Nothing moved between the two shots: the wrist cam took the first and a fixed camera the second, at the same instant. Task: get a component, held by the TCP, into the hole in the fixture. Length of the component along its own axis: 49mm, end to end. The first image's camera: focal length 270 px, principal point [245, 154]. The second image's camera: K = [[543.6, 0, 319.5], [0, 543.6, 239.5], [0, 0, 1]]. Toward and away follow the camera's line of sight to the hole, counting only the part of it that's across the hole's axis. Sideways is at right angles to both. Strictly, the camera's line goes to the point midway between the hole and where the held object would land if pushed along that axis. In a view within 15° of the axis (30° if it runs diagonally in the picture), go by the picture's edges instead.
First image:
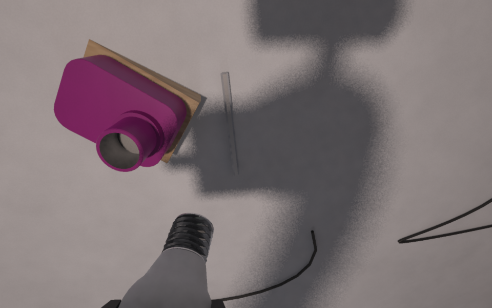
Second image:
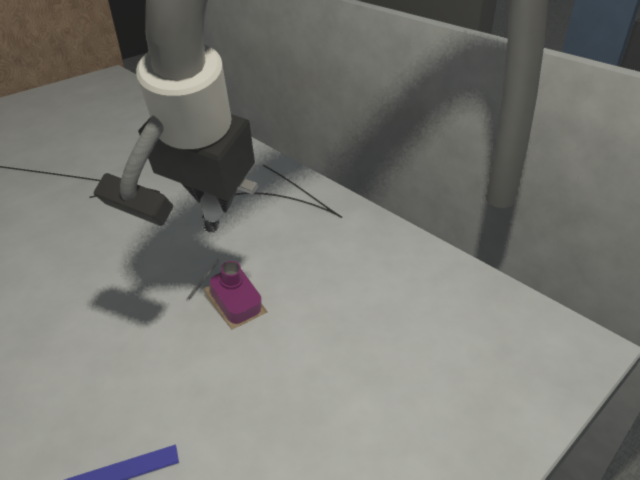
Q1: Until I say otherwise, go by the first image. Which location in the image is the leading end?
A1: [194, 225]

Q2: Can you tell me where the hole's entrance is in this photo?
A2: [119, 151]

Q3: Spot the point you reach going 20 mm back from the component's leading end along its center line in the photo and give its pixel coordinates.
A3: [180, 271]

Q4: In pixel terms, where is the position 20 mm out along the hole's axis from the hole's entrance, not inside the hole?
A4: [95, 172]

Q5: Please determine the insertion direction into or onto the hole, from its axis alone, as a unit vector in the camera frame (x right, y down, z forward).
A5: [0.04, -0.43, 0.90]

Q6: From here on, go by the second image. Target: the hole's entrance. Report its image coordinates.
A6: [231, 268]

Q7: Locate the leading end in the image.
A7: [210, 228]

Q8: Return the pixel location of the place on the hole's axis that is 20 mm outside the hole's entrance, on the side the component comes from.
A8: [230, 256]

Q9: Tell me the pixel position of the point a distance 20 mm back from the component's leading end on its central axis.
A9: [212, 214]

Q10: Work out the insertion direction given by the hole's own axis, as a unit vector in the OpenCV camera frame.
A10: [-0.11, 0.66, 0.74]

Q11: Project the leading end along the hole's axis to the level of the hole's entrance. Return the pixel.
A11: [211, 242]

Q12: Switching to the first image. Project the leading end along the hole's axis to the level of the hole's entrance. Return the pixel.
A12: [204, 192]

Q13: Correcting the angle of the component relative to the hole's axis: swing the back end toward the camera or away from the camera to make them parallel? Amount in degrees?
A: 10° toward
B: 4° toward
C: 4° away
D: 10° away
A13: A

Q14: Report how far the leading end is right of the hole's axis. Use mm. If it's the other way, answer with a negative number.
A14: 43.5
